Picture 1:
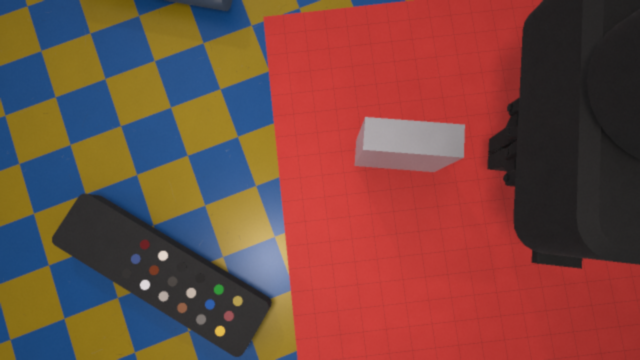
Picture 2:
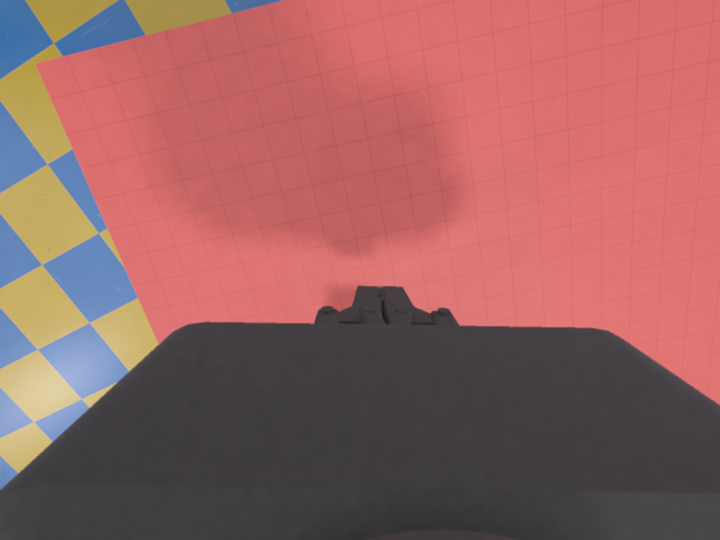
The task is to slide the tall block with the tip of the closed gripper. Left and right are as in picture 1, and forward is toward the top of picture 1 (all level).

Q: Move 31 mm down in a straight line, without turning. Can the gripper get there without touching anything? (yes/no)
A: yes
